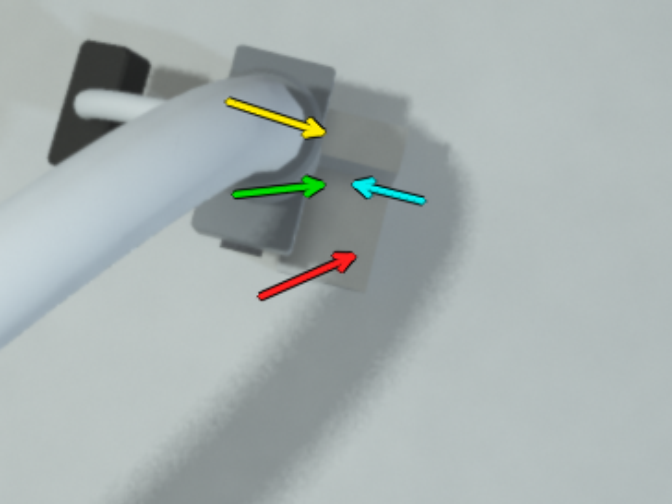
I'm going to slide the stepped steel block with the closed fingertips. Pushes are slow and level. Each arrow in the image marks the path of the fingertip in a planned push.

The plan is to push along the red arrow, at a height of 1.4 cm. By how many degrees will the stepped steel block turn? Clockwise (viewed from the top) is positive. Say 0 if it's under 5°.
-21
